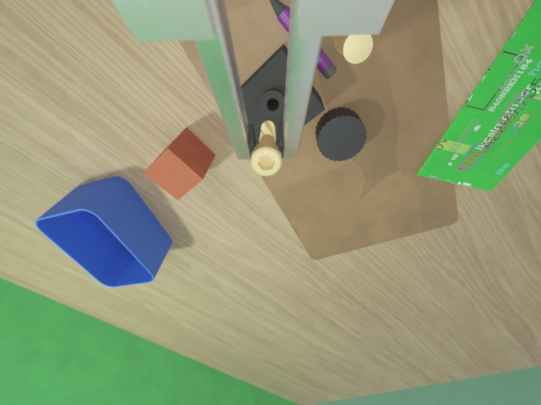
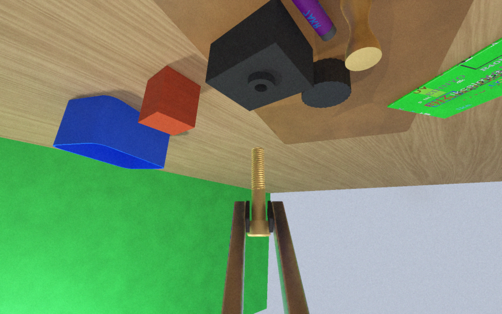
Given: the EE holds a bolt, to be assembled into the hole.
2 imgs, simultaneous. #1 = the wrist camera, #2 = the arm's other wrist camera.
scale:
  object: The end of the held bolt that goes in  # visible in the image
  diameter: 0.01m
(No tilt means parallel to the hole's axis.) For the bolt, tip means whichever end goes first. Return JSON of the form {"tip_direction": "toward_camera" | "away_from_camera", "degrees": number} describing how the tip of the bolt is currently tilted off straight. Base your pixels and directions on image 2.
{"tip_direction": "away_from_camera", "degrees": 5}
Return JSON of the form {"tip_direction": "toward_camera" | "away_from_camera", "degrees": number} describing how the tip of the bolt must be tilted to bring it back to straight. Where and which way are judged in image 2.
{"tip_direction": "toward_camera", "degrees": 5}
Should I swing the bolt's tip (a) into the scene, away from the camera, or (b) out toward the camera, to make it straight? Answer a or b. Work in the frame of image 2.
b
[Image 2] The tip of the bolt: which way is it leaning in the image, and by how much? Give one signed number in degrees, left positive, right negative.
3°
